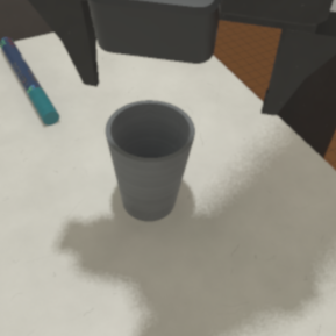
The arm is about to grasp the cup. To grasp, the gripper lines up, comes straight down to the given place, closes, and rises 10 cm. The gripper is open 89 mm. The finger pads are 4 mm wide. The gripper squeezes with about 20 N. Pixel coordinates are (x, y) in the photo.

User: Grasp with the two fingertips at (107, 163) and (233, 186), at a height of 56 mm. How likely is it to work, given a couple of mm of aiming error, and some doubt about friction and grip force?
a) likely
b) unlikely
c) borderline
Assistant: c
